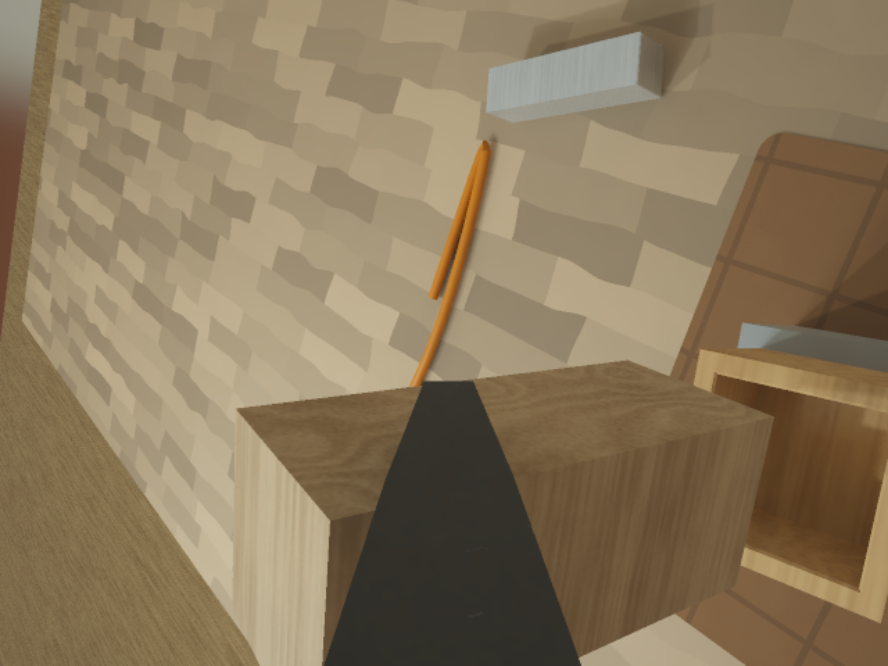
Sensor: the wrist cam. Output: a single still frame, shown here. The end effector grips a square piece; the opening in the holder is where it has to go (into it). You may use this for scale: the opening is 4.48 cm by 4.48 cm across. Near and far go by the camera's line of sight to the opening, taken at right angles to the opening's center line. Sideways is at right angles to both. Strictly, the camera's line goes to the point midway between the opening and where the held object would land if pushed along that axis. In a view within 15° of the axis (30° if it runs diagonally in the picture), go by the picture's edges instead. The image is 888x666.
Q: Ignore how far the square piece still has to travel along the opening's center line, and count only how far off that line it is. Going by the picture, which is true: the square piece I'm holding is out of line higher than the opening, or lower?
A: higher
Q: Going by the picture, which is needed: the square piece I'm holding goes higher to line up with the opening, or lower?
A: lower
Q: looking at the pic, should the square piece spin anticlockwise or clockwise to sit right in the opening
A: anticlockwise
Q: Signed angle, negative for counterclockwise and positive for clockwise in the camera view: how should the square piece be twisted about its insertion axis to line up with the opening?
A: -4.3°
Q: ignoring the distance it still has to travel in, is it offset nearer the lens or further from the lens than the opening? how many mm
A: further from the lens, 6.9 mm
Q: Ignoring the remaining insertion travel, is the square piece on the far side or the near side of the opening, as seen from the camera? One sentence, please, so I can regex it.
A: It is on the far side.
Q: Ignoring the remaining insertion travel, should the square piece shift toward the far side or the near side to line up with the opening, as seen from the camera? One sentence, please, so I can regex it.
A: It should shift toward the near side.
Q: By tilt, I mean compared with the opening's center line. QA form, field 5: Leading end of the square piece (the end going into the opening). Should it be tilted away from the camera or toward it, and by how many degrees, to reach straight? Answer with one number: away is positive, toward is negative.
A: 13.2°
